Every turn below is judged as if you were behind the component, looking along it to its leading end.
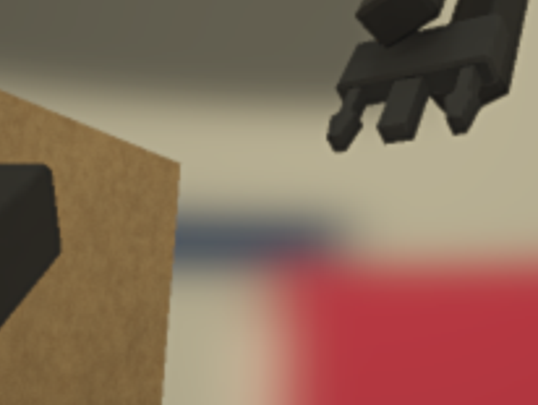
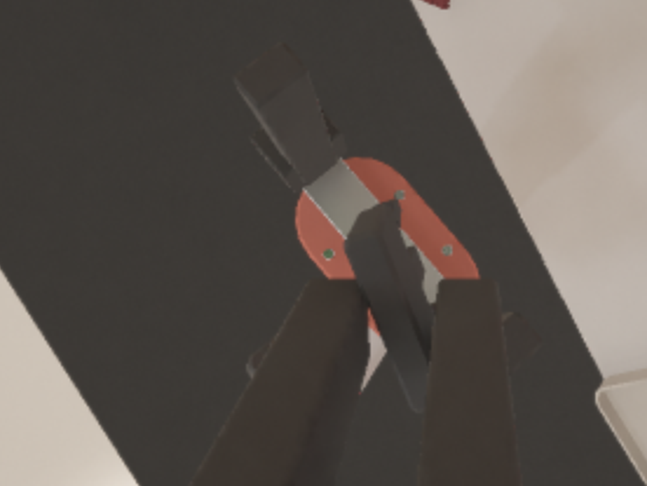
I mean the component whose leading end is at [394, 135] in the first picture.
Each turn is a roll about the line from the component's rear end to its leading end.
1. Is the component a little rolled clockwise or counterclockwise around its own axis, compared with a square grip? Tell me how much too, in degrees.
19 degrees counterclockwise
